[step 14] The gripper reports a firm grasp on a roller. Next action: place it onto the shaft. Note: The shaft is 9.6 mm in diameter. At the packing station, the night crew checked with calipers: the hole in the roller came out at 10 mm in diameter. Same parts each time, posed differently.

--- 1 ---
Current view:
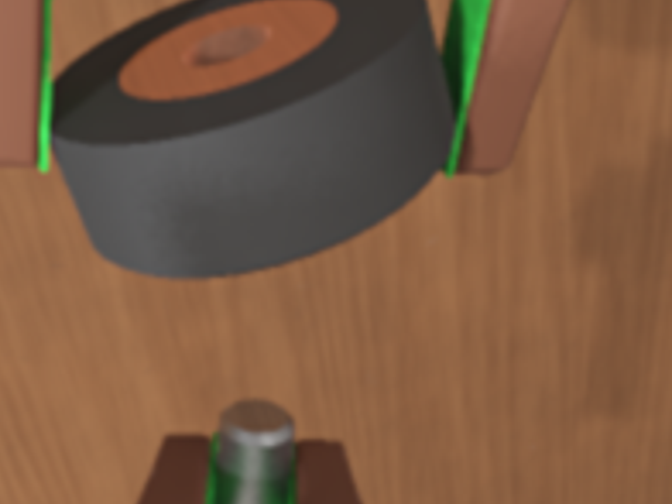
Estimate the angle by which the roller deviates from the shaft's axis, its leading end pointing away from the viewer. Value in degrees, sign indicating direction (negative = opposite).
+4
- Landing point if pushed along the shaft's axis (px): [249, 410]

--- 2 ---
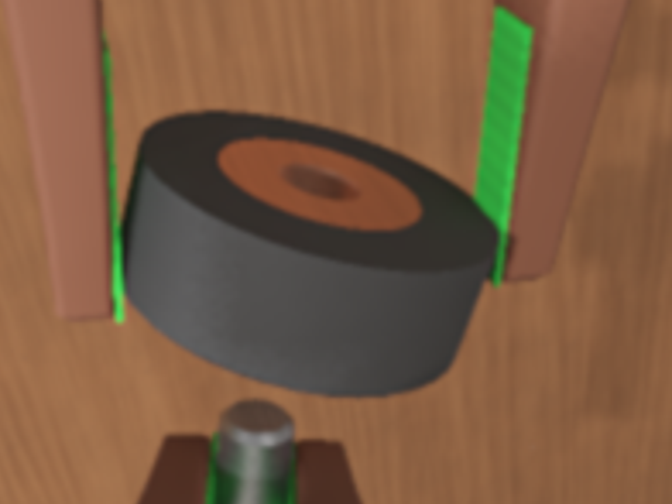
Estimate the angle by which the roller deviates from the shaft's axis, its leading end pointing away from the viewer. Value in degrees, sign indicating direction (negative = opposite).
-3
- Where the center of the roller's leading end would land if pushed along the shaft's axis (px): [275, 403]

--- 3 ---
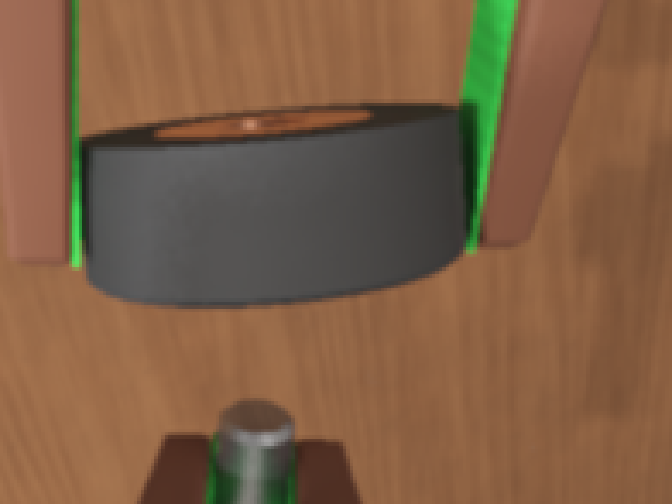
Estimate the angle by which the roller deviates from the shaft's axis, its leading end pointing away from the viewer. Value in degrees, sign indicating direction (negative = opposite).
-16
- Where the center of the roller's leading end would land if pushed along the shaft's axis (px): [260, 427]

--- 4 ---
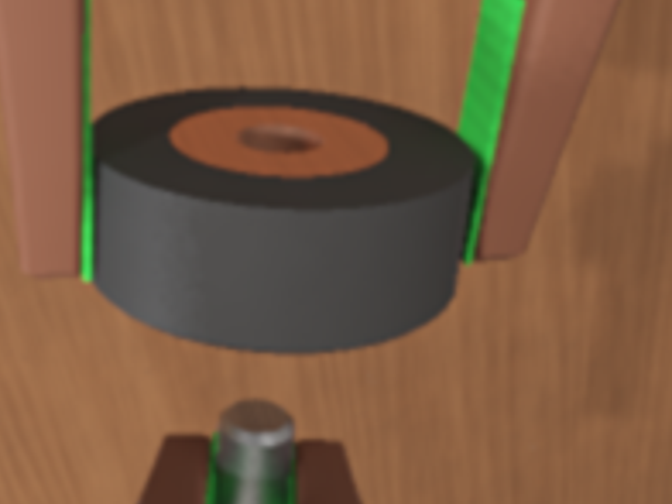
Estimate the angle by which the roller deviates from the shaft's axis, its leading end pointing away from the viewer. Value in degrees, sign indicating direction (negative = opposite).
-3
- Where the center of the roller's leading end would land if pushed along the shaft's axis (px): [258, 415]

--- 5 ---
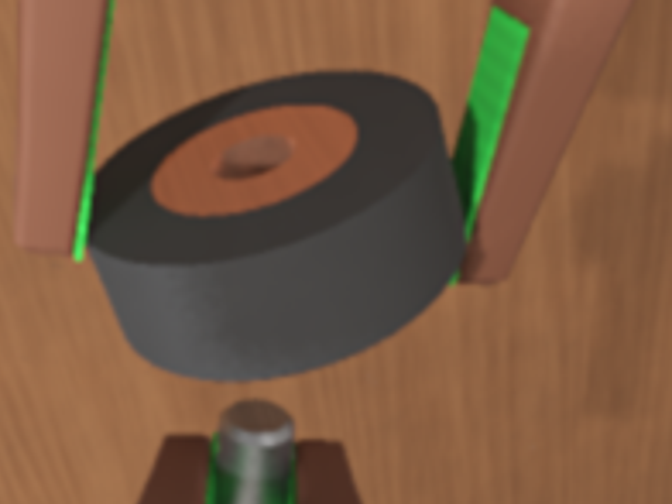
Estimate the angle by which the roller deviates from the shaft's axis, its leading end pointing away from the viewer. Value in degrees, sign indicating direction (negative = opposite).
+6
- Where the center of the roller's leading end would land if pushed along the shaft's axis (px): [278, 399]

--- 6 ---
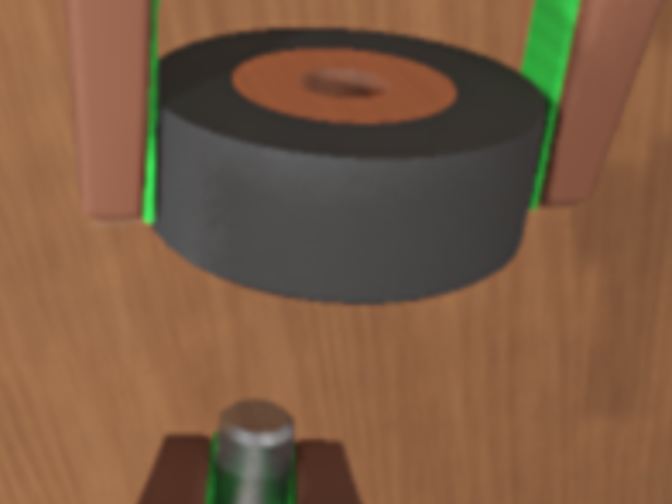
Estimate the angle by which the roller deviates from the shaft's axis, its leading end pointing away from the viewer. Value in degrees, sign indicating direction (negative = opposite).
0
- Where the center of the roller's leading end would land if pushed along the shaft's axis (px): [311, 413]

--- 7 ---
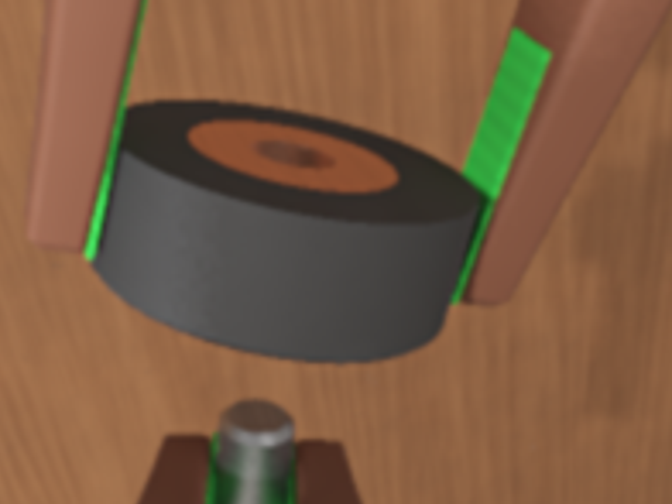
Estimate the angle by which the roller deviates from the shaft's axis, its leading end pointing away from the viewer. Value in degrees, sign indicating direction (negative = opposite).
-7
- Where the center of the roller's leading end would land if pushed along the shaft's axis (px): [255, 409]

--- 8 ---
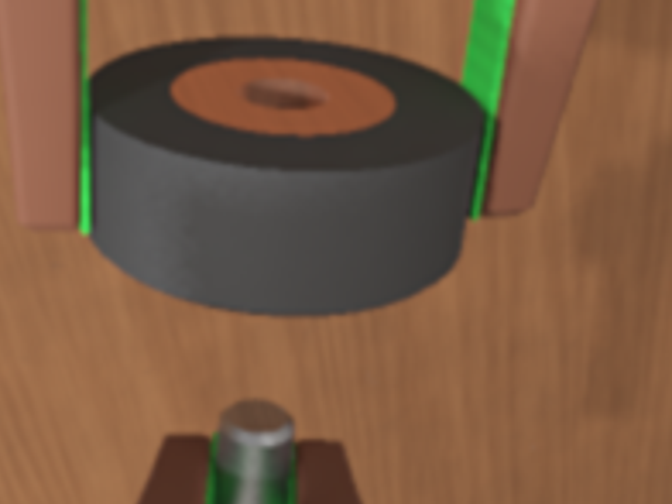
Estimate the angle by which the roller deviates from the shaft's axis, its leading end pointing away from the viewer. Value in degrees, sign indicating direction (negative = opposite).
0
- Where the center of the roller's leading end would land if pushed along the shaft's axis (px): [257, 415]
